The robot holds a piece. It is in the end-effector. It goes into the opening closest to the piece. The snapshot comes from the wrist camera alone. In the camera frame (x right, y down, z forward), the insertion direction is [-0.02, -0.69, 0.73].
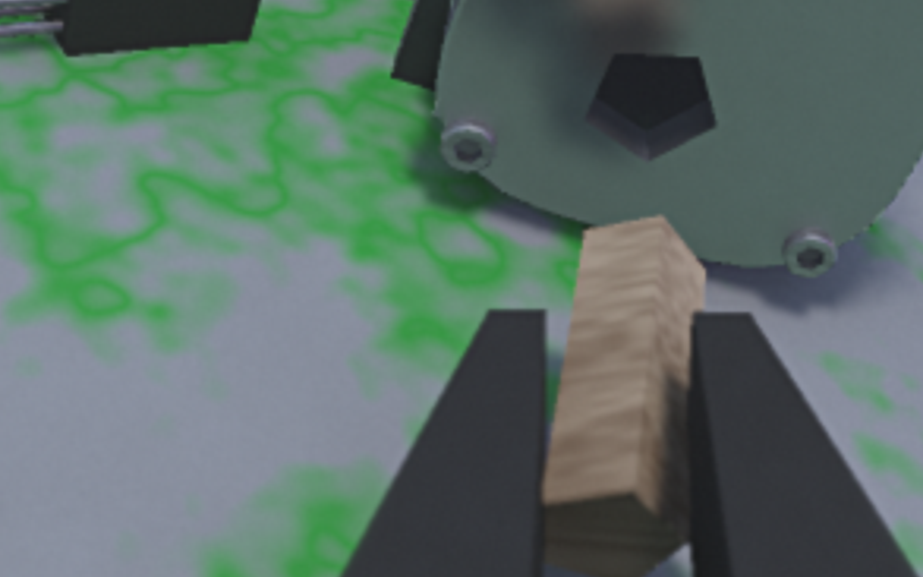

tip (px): (638,263)
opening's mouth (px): (652,104)
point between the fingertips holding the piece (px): (617,397)
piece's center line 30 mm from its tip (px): (608,531)
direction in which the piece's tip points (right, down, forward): [0.07, -0.68, 0.73]
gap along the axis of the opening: 19 mm
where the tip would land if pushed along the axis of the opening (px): (634,138)
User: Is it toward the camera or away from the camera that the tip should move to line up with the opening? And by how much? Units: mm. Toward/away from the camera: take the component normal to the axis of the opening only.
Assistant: toward, 4 mm
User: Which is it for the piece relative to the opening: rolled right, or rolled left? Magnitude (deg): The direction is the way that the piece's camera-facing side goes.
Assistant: left, 20°
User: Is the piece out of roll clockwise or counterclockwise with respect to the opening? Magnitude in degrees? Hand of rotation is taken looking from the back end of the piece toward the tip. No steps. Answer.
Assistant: counterclockwise, 20°
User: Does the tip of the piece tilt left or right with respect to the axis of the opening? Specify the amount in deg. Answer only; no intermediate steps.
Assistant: right, 5°
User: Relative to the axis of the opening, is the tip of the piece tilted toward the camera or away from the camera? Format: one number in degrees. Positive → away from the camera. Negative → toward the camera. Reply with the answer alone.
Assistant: 0
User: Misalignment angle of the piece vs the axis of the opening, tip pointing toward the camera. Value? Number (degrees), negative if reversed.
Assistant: 0
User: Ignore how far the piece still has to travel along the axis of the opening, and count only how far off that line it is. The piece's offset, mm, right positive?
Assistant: -2 mm
